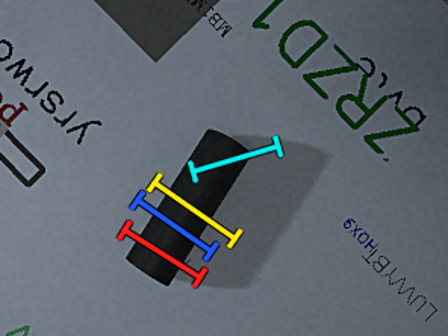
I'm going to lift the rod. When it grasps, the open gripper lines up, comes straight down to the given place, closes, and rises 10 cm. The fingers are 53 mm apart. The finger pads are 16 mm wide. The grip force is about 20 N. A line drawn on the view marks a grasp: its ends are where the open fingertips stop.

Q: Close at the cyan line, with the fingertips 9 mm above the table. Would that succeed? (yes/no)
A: no
